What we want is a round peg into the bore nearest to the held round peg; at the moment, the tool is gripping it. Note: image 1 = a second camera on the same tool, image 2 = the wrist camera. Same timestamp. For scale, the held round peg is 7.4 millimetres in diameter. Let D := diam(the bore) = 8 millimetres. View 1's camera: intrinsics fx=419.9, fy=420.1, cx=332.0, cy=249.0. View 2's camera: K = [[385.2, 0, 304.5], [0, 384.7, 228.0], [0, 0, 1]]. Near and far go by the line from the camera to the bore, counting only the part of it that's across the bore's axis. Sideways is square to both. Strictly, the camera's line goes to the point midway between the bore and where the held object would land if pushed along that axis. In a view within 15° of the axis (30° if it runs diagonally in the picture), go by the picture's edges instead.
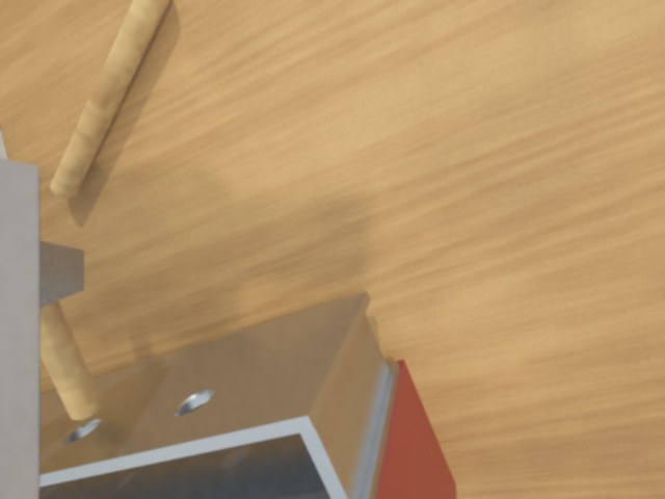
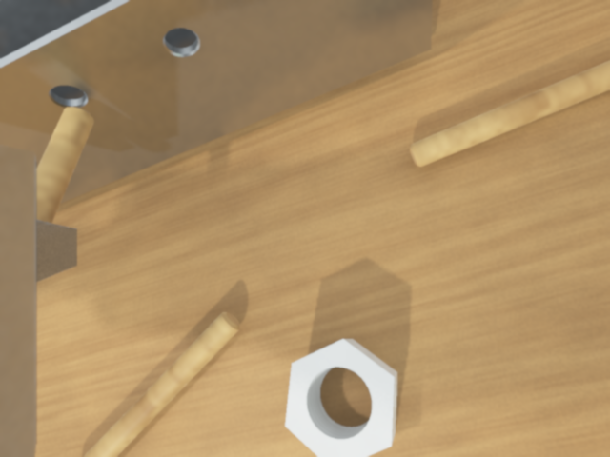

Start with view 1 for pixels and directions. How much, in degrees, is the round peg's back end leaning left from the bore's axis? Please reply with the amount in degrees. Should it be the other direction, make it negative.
-3
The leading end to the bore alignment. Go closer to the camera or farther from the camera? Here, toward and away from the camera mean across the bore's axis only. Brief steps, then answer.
View 1: leading end at [87, 411], bore at [82, 431]
View 2: leading end at [80, 113], bore at [68, 97]
Let g be the gap along the axis, d the offset away from view 1's camera, and s the offset to the right in view 1
s ≈ 3.0 mm
In view 1 it looks 3.4 mm out along the axis: 0.97 g + 0.25 d = 3.4
In view 2 it looks 2.6 mm across the axis (right is positive): 0.98 d + 0.18 s = 2.6
Solving: g = 3.0 mm, d = 2.1 mm
Answer: closer
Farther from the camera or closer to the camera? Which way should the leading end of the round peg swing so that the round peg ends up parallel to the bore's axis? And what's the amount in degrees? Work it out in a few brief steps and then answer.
If it were straight, the round peg would be seen about 77° from end-on
It's seen about 56° from end-on
Its back end leans 77 - 56 = 21° closer to the camera, so its leading end points farther from the camera
Answer: closer, 21°
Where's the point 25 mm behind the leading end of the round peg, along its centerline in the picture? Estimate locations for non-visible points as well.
[49, 327]
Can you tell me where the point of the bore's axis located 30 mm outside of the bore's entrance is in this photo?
[20, 322]
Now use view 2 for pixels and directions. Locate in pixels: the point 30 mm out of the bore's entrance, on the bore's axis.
[73, 196]
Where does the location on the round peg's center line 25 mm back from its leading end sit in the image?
[45, 193]
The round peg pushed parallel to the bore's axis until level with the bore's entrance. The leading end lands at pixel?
[80, 104]
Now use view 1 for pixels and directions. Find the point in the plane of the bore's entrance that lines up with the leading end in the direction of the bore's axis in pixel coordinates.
[93, 421]
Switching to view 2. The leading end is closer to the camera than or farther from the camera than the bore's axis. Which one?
farther
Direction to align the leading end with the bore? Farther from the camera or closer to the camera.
closer
